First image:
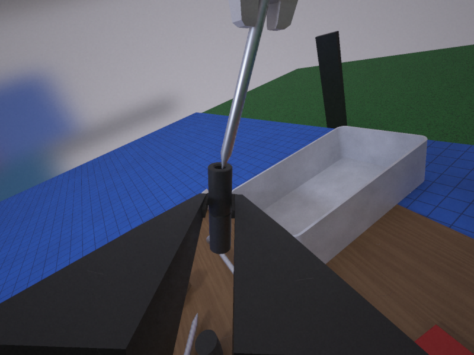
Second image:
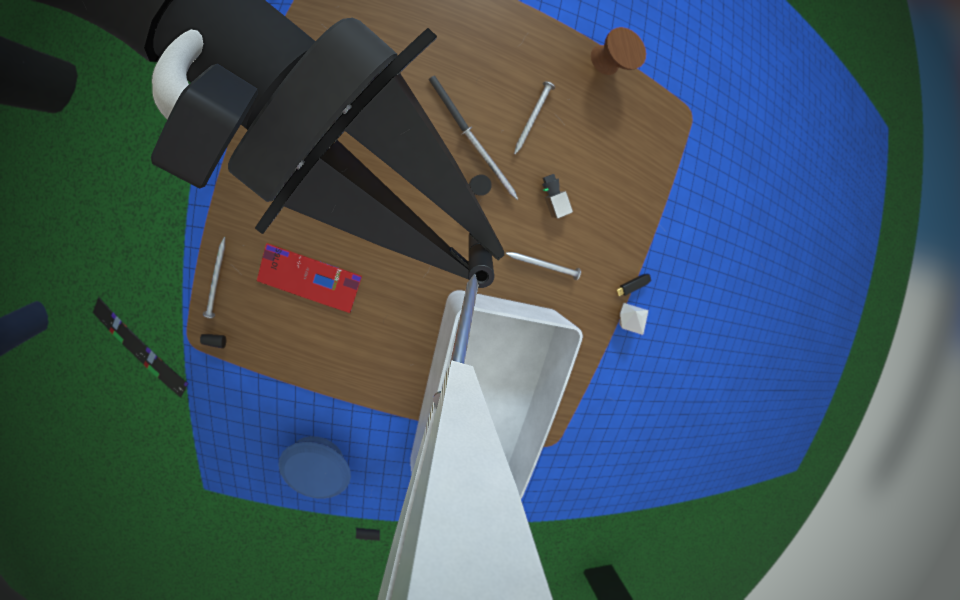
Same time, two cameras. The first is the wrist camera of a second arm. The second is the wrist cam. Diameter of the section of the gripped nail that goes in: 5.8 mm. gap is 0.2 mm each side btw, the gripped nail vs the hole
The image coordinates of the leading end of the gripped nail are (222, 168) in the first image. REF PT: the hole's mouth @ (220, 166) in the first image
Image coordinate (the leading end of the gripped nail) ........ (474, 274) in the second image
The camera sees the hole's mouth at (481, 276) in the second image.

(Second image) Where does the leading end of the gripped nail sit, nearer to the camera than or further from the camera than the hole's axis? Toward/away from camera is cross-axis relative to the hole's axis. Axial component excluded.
Nearer
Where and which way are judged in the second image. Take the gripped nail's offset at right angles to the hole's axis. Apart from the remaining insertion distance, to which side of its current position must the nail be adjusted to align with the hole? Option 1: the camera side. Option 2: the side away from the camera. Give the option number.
2
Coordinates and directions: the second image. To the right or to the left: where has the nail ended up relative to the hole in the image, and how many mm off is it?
To the left, 3.5 mm
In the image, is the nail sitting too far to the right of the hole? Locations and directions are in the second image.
No
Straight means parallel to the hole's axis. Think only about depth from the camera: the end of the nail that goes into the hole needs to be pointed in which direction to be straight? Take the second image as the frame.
Away from the camera
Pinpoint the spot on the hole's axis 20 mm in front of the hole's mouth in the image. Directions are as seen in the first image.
(220, 130)
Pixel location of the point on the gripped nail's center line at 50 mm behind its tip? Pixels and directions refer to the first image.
(246, 69)
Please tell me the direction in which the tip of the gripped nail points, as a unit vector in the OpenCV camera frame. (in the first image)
[-0.23, 0.90, 0.38]
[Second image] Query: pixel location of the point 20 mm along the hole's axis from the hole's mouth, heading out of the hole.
(482, 296)
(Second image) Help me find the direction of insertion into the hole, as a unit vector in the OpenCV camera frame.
[-0.02, -0.52, 0.85]
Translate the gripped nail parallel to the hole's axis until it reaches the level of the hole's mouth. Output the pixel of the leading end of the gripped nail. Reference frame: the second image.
(474, 274)
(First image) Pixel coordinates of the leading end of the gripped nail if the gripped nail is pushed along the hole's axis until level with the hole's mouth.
(222, 168)
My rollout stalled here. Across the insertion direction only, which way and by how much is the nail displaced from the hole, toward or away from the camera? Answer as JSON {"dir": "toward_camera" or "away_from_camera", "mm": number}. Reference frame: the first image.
{"dir": "toward_camera", "mm": 3.7}
